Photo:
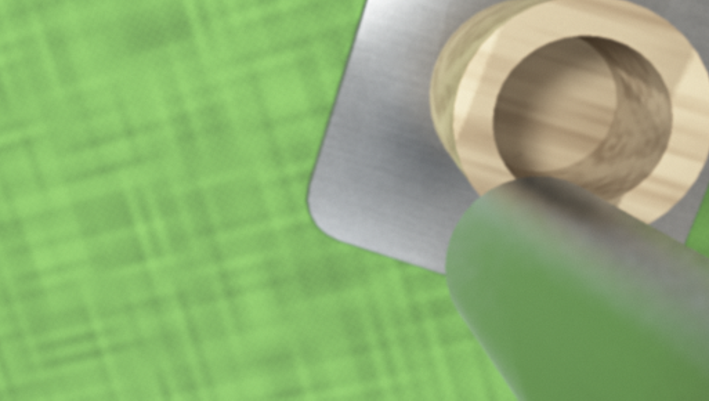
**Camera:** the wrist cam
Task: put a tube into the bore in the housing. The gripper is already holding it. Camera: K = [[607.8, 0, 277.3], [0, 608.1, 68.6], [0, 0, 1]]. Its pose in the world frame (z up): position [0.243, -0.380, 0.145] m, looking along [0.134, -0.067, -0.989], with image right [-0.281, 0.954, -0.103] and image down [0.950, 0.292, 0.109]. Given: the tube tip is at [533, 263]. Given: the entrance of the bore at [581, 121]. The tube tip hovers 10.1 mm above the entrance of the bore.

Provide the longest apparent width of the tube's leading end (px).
179 px
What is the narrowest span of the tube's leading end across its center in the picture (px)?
166 px
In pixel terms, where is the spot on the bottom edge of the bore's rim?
[576, 204]
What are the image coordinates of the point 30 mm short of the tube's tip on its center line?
[650, 370]
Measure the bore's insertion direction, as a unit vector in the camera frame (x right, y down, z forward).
[0.10, -0.11, 0.99]
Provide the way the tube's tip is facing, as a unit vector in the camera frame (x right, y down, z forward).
[-0.05, -0.11, 0.99]
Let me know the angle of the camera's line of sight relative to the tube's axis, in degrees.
34.1°
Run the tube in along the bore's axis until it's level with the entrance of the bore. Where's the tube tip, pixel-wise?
[516, 239]
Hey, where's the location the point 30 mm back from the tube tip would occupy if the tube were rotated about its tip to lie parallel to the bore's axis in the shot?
[611, 369]
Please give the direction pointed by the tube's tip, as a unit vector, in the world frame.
[0.04, -0.15, -0.99]
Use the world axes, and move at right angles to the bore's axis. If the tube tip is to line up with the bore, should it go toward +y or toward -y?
+y
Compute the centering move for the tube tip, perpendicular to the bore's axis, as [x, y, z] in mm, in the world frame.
[-24.4, 3.6, 0.0]
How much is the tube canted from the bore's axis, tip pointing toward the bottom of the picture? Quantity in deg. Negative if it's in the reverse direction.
-0.1
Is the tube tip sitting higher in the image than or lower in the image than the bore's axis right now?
lower
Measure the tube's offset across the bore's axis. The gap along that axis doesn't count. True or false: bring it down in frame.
False
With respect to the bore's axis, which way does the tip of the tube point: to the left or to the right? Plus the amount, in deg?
left, 8.7°
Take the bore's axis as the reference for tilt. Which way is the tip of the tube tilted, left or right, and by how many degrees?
Left, 8.7 degrees
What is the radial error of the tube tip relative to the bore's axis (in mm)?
24.7 mm
